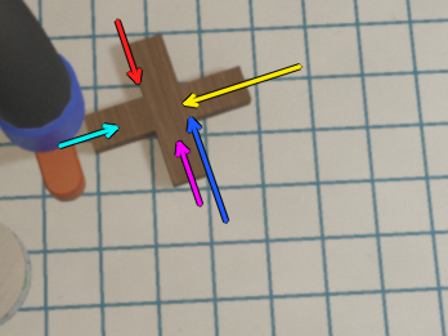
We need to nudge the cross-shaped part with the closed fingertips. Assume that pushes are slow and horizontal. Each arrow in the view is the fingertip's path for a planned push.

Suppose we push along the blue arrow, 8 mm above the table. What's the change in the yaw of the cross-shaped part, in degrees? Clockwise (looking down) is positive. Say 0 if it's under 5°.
-9

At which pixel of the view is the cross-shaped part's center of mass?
(167, 110)

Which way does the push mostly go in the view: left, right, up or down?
up

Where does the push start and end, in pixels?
From (226, 220) to (190, 119)
